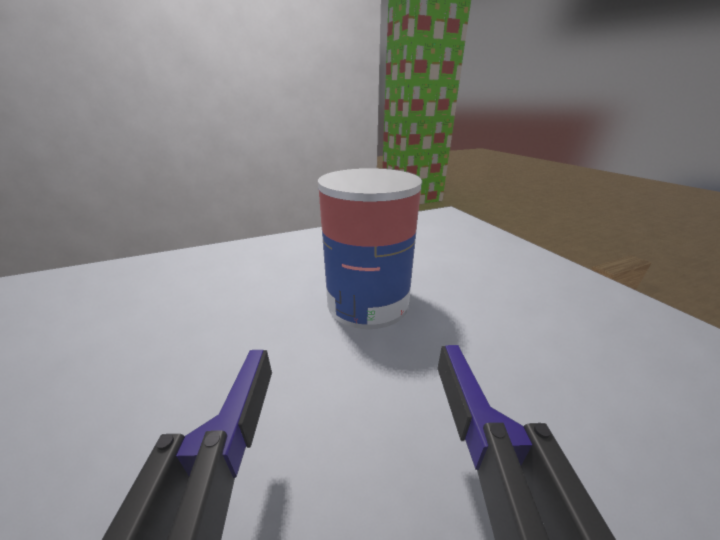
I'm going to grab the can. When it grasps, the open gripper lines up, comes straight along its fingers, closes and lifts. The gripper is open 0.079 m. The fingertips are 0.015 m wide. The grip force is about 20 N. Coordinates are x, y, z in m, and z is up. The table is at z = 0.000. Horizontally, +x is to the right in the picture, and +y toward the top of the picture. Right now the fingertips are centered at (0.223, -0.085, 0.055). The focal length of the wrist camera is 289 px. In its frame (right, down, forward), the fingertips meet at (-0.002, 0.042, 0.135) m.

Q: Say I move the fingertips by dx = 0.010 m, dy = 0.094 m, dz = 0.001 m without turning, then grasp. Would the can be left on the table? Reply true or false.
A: true

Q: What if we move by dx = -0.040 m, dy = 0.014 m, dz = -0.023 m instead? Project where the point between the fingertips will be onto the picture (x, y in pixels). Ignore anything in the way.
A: (283, 369)

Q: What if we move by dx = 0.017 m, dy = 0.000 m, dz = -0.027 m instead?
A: (388, 396)

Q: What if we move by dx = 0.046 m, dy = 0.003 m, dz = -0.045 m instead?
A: (439, 412)

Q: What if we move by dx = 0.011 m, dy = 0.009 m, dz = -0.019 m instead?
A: (375, 370)
